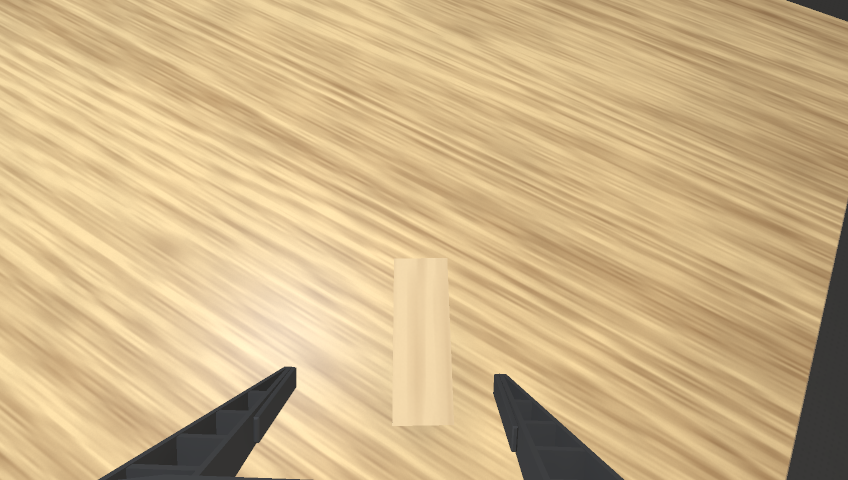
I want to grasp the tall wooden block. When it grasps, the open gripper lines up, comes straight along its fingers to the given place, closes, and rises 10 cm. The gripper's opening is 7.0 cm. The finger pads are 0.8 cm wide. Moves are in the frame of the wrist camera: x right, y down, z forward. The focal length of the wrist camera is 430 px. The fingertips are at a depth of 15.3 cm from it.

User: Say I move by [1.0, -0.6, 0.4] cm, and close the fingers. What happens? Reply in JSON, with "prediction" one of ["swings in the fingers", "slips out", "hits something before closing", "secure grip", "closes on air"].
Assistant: {"prediction": "secure grip"}

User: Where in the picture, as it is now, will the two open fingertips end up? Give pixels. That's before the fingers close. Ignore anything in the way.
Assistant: [326, 355] and [518, 362]
